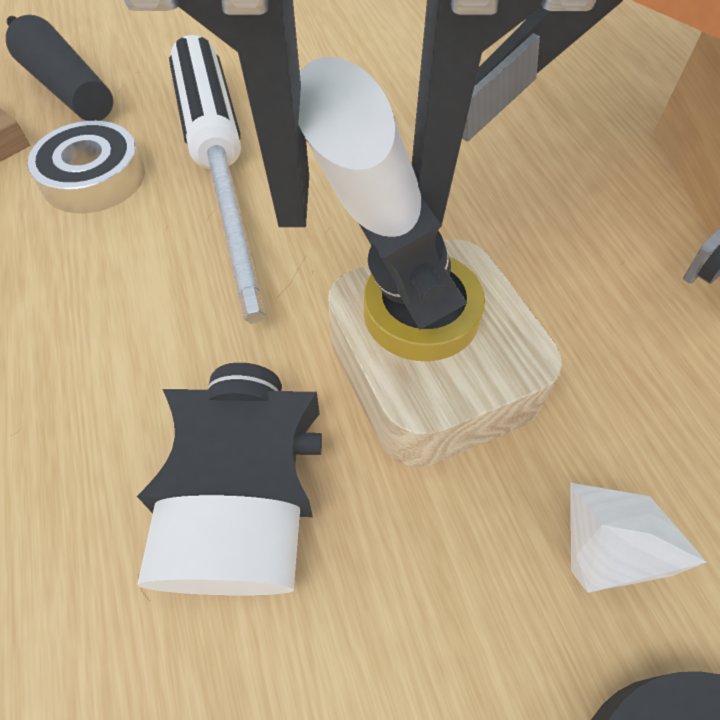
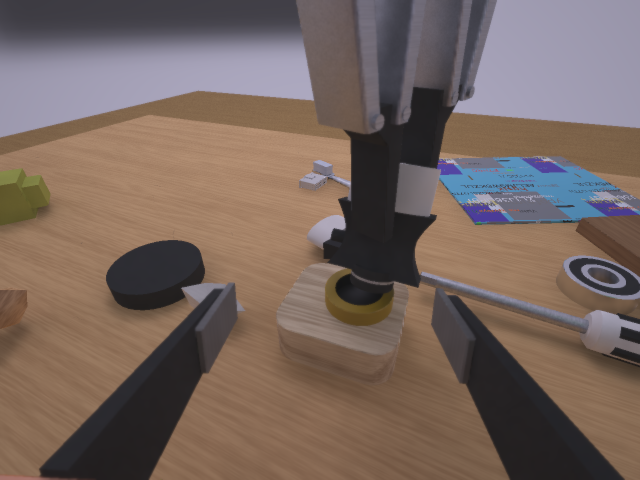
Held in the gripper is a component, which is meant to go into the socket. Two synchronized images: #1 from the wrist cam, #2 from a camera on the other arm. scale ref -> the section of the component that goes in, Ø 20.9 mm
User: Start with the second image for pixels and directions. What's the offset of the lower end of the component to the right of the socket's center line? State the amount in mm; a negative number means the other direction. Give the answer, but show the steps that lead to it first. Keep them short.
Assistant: Tip at (370,284), socket at (359,288)
Gap along the axis ≈ 3.5 mm
Pushed straight in, it lands at (370,289)
Its miss has a component of 11.1 px right
Scale that way ≈ 2.07 px/mm
Offset = 11.1 / 2.07 = 5.4 mm
Answer: 5.4
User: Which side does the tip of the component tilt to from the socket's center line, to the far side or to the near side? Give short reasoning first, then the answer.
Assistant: If it were straight, the component would be seen about 49° from end-on
It's seen about 68° from end-on
Its rear end leans 68 - 49 = 19° to the far side, so its tip points to the near side
Answer: Near side
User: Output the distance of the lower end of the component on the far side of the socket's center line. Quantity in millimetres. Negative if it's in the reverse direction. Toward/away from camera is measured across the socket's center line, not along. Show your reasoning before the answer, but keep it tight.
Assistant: The second image: tip at (370,284), socket at (359,288)
The first image: tip at (414,273), socket at (424,294)
Let g be the gap along the axis, d the offset away from the second image's camera, and s the offset to the right in the second image
s ≈ 5.4 mm
In the second image it looks 2.3 mm out along the axis: 0.75 g + 0.67 d - 0.01 s = 2.3
In the first image it looks 5.4 mm out along the axis: 0.64 g - 0.54 d + 0.55 s = 5.4
Solving: g = 3.5 mm, d = -0.4 mm
Answer: -0.4
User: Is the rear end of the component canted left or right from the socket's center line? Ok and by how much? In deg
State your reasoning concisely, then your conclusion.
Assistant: Tip at (370,284)
10 mm back along its center line: (374,265)
If it were straight, that would be at (372,268)
The difference has a component of 2.4 px right
At about 2.16 px/mm, that's 2.4 / 2.16 = 1.1 mm
Its rear end leans asin(1.1 / 10) = 6° that way, so its tip points left
Answer: Right, 6 degrees
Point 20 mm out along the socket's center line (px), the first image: (431,243)
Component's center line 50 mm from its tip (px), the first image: (354,139)
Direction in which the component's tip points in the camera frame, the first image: [0.33, 0.43, 0.84]
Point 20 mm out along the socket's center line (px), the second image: (361,255)
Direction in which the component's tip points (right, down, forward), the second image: [-0.15, 0.95, 0.27]
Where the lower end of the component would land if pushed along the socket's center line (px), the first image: (413,281)
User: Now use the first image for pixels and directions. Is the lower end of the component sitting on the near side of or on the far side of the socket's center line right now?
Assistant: Far side
